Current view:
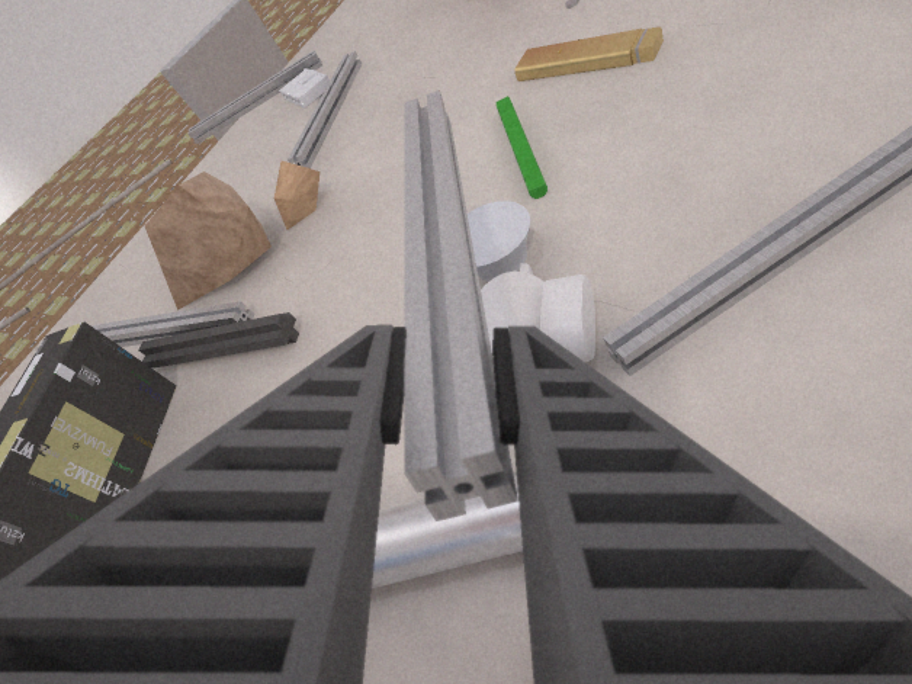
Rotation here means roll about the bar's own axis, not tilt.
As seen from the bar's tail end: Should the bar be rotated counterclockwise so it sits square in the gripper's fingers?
No

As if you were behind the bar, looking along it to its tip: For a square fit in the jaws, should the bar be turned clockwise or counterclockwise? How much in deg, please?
19° clockwise

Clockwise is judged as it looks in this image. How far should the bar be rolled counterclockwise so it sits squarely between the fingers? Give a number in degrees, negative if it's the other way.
-19

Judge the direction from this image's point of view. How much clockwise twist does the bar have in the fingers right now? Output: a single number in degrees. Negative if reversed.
-19
